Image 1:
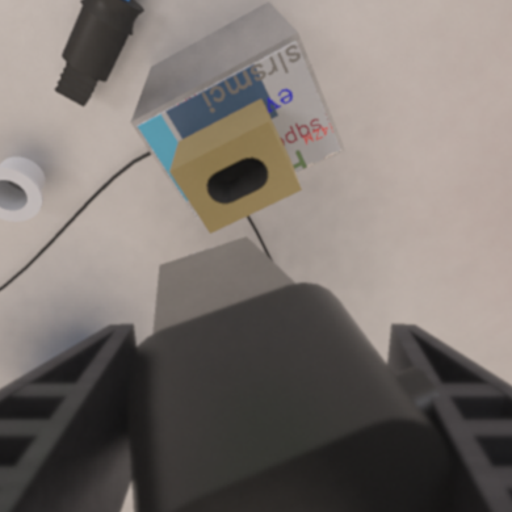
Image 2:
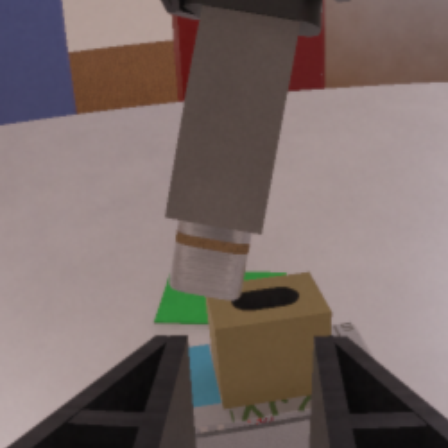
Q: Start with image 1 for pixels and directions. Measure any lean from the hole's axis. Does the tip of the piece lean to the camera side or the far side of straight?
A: It leans to the far side, by 20°.
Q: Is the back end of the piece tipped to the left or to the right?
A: right
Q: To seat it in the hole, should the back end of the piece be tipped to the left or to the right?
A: left
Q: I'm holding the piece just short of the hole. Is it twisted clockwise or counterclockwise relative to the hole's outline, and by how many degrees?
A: Clockwise, 13 degrees.
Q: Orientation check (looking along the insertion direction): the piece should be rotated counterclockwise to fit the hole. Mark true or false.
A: True
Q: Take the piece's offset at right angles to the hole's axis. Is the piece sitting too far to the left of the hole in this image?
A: Yes
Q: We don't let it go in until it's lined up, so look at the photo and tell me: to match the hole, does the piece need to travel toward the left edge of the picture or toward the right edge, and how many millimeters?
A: Toward the right edge, 7.6 mm
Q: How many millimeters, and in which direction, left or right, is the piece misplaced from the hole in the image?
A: 7.6 mm, left
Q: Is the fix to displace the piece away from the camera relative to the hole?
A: No
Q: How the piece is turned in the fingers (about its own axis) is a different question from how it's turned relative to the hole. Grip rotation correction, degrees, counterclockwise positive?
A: -16°
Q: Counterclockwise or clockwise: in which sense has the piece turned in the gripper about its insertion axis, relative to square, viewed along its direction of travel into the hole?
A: Counterclockwise
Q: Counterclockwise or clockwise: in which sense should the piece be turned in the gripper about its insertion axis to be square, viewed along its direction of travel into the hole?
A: Clockwise
